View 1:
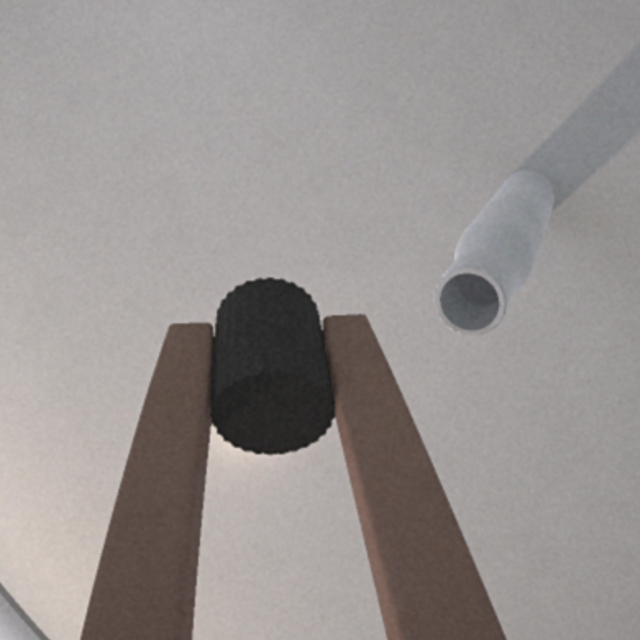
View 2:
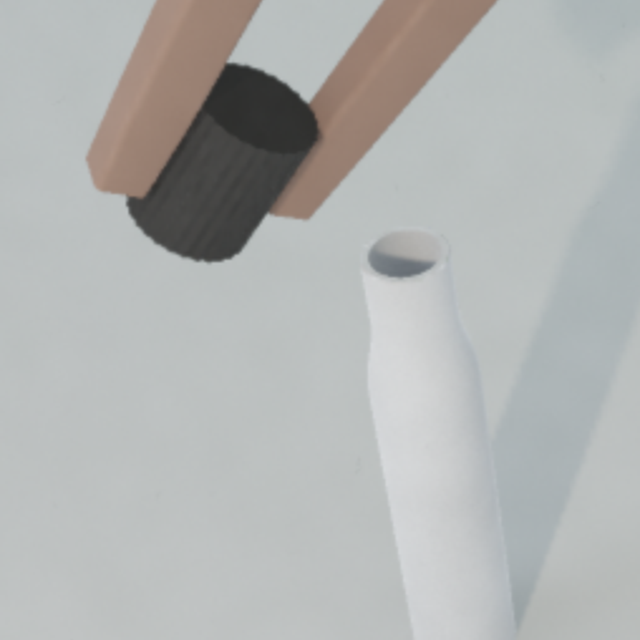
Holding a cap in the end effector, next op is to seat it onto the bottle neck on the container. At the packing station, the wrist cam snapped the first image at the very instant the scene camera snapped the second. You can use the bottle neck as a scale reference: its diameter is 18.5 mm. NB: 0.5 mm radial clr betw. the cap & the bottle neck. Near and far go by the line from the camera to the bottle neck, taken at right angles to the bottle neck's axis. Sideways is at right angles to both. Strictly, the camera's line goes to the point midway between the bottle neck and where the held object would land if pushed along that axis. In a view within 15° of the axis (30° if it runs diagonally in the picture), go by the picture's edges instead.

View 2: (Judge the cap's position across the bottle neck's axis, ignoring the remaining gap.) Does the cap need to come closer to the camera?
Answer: No.
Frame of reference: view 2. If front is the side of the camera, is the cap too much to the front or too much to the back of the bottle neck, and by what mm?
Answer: Too much to the front, 10.0 mm.
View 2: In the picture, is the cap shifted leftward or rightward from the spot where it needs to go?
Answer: It's shifted leftward.
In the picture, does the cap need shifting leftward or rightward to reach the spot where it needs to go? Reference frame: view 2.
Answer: It needs shifting rightward.
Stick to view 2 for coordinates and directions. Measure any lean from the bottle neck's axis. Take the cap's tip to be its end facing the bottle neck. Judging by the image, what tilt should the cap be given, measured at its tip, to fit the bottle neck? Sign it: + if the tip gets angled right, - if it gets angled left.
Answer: 34°
